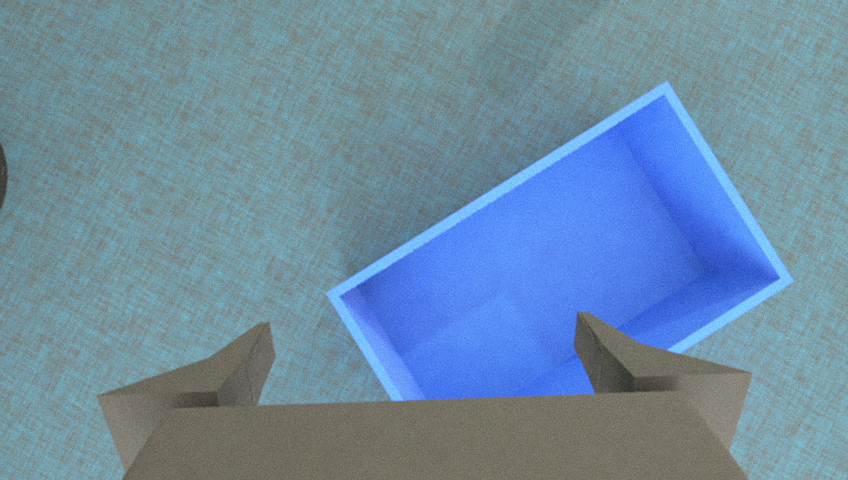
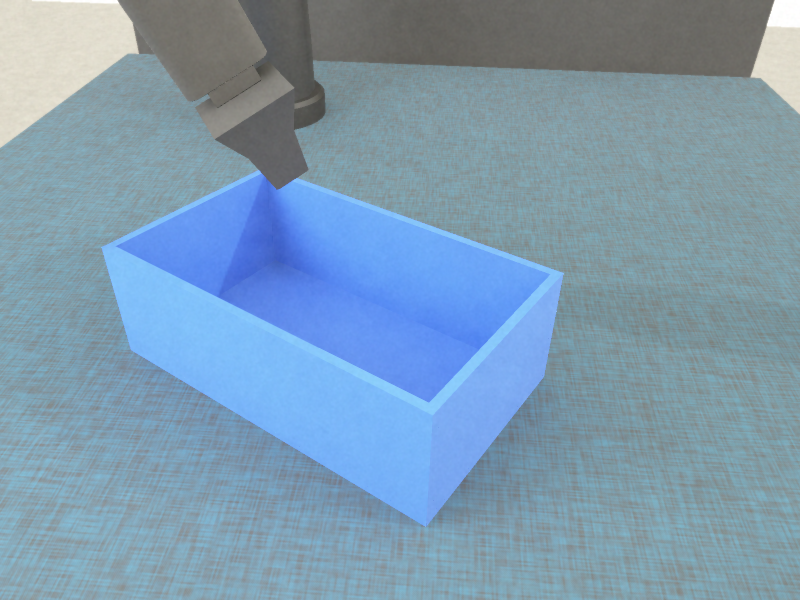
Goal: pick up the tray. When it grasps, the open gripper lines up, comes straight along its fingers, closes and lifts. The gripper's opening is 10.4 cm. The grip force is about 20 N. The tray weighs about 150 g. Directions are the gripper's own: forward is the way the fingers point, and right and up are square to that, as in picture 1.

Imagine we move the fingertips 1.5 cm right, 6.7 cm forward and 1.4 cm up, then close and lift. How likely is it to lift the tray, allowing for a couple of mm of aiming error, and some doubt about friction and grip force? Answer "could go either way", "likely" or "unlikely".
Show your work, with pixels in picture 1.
Open fingertips: (339, 225) and (568, 218)
Their height above the table: 4.1 cm
Way in: clear.
The fingers overlap it by 2.2 cm from their tips.
Width at the pads: 4.6 cm
Once gripped, the pads press on it head-on.
Weight: about 150 g
Center of mass: (539, 281)
The pads can hold that.
Answer: likely
